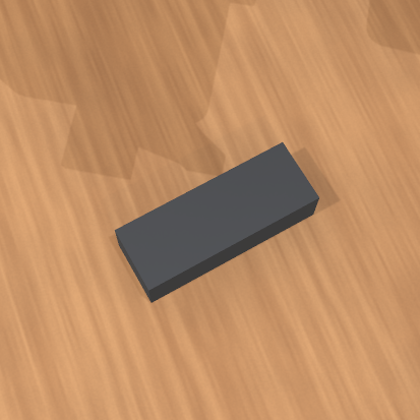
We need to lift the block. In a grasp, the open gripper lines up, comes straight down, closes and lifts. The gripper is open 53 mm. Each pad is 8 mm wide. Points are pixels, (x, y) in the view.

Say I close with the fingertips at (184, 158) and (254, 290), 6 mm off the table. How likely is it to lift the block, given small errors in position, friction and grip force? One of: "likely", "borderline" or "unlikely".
likely
